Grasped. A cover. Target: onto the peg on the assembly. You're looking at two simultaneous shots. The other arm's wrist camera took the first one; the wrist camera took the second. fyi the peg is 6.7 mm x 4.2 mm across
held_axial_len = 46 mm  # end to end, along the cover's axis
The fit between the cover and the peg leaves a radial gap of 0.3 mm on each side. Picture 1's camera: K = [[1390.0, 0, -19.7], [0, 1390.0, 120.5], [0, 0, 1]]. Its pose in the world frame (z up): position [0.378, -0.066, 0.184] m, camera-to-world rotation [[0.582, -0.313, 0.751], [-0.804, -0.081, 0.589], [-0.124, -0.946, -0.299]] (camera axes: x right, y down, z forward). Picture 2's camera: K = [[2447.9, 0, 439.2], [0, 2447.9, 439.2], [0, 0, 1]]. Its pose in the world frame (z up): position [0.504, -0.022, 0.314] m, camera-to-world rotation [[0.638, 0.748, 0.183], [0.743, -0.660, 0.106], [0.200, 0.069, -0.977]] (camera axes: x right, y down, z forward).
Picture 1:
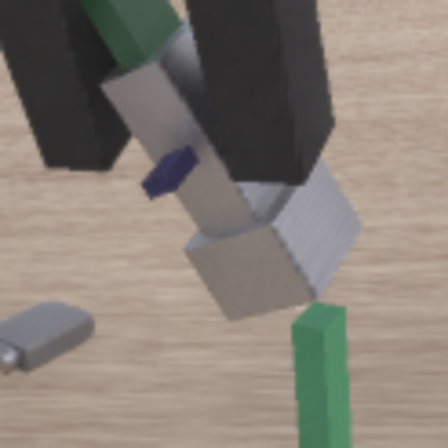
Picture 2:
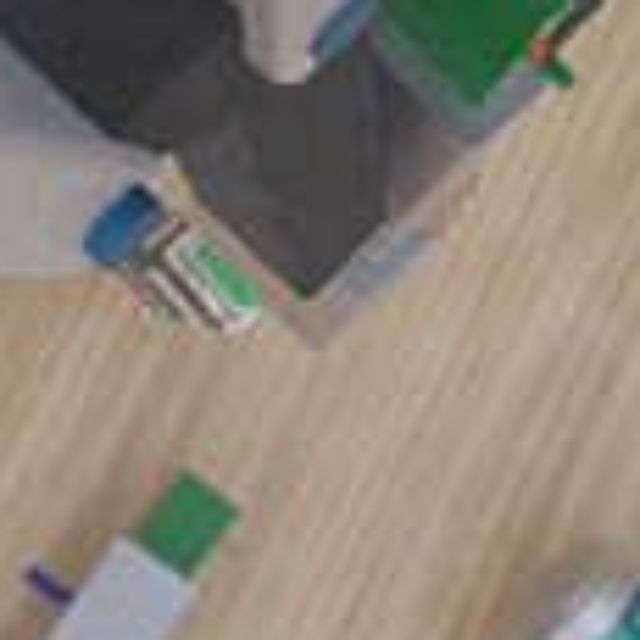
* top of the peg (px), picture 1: [318, 315]
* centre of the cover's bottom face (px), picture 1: [296, 274]
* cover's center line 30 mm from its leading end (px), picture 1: [168, 69]
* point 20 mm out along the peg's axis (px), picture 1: [309, 162]
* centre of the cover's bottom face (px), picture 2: [300, 240]
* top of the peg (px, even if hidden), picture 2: [282, 266]
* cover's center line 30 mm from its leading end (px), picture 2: [428, 68]
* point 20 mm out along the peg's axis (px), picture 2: [317, 265]
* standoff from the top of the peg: 5.7 mm
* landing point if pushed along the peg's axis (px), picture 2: [290, 240]
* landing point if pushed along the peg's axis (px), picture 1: [299, 316]
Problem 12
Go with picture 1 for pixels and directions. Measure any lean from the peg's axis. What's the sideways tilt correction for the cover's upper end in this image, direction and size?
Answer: Right, 26°
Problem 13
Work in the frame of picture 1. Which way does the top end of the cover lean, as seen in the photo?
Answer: Left
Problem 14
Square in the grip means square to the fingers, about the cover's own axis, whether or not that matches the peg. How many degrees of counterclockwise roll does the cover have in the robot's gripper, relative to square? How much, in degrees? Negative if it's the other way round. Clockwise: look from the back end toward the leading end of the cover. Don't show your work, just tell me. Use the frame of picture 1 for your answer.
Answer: -2
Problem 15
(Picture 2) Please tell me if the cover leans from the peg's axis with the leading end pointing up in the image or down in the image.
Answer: down
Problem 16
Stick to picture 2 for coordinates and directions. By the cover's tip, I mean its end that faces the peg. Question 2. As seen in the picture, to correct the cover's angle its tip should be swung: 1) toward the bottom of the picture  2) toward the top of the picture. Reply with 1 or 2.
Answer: 2
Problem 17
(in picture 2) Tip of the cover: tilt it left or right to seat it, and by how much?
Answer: Right by 11°
